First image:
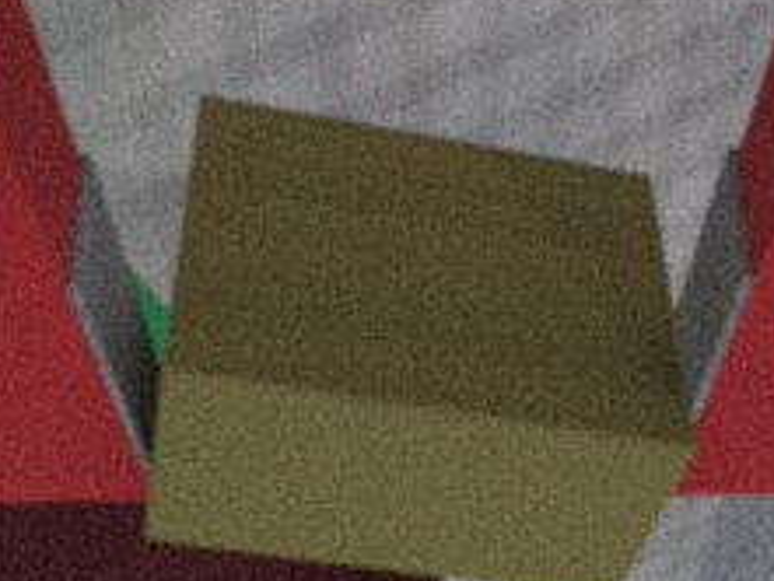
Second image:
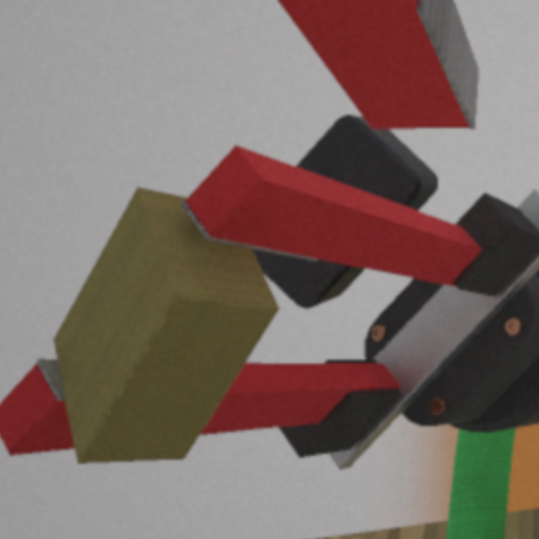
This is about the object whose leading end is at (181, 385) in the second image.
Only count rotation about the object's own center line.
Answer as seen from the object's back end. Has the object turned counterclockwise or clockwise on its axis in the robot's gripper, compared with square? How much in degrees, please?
clockwise, 12.5°
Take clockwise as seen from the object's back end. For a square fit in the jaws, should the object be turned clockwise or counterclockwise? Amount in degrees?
counterclockwise, 12.5°
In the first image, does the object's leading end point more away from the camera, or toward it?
away
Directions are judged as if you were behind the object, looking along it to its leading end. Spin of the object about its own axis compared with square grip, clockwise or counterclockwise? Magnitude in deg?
clockwise, 12.5°
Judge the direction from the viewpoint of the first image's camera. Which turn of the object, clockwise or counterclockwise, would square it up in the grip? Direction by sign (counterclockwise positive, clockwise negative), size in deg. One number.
12.5
